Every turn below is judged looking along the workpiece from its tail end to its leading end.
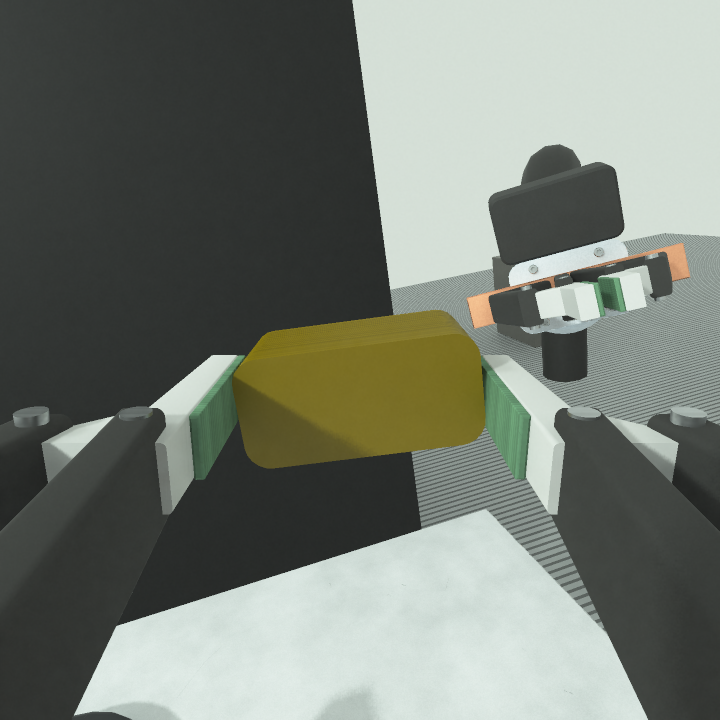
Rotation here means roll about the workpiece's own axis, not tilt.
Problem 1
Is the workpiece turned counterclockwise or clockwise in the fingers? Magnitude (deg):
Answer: 8° counterclockwise

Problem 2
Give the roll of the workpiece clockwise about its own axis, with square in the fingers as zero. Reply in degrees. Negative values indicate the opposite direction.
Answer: -8
